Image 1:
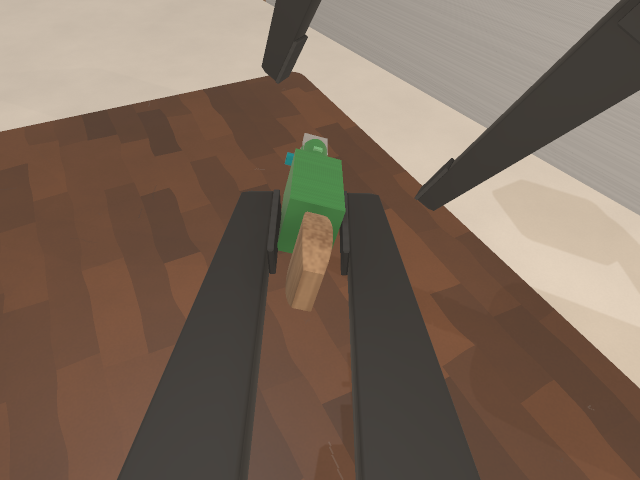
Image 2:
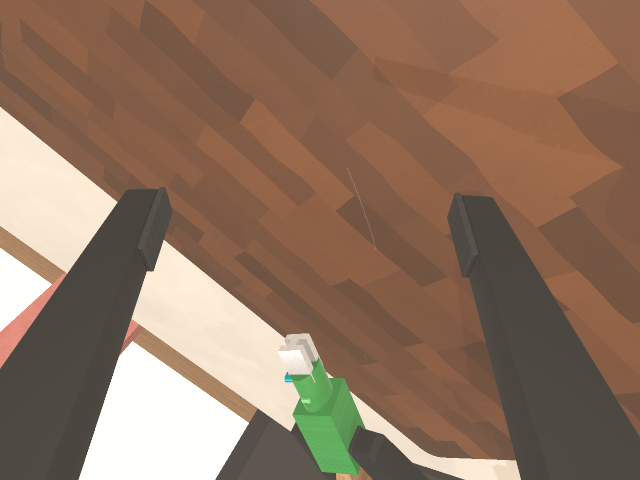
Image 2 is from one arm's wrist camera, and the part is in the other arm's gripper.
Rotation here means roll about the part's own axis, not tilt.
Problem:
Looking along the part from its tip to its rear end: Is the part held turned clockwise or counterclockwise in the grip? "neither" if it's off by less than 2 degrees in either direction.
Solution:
Counterclockwise

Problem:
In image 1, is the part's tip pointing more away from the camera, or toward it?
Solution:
Away

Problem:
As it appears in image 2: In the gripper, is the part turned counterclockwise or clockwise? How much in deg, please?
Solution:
14.2 degrees counterclockwise

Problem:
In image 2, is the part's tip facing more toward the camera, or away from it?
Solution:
Toward

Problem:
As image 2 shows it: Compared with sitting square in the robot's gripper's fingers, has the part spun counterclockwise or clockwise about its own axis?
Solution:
Counterclockwise
